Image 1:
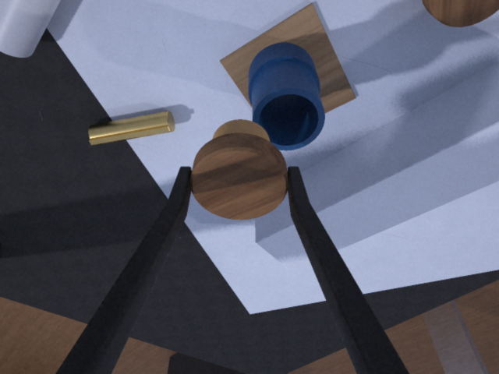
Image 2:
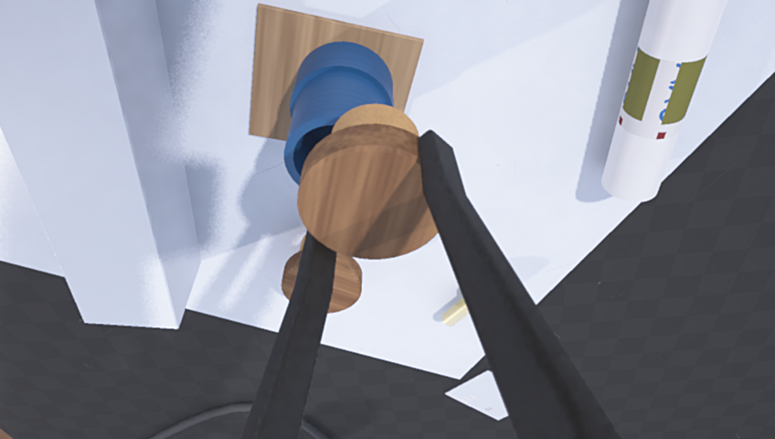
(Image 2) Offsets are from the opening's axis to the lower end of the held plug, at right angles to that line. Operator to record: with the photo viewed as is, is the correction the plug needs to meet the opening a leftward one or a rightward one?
Leftward

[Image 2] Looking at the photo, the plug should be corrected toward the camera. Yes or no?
No
